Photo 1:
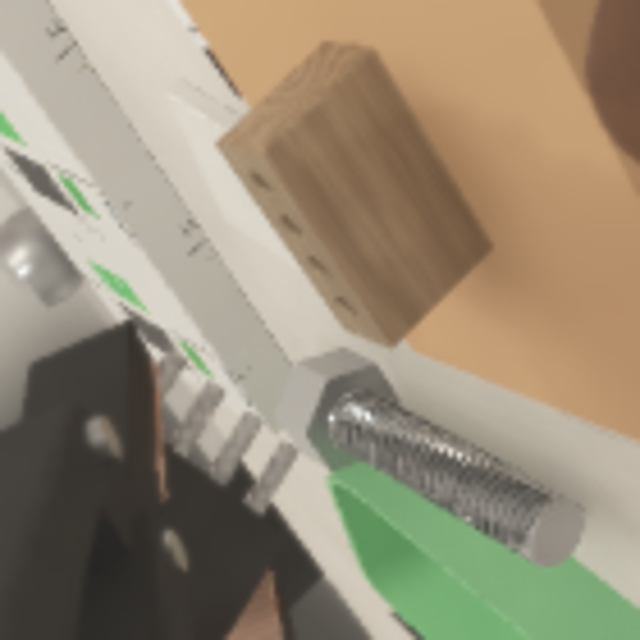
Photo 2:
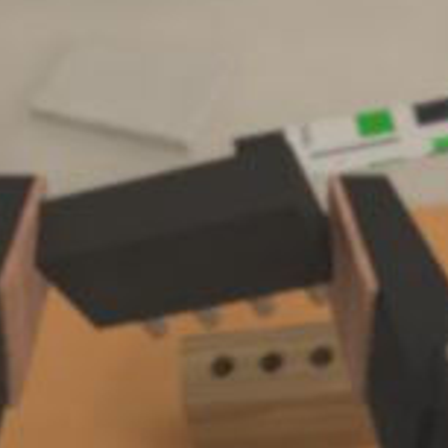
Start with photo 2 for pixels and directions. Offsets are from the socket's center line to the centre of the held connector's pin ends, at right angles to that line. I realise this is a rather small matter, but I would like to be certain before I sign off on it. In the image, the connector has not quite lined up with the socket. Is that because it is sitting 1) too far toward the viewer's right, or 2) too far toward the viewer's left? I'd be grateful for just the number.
2
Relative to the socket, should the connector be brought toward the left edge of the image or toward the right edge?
It should be brought toward the right edge.
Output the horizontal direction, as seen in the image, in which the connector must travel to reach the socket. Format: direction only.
right
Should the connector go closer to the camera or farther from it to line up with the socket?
Farther
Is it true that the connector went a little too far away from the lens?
No
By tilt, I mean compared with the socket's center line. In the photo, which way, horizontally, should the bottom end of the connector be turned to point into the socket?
Left
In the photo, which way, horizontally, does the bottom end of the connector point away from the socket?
Right
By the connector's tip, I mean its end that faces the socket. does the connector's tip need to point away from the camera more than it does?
no
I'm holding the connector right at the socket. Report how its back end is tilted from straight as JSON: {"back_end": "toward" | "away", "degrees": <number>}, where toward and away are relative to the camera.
{"back_end": "toward", "degrees": 7}
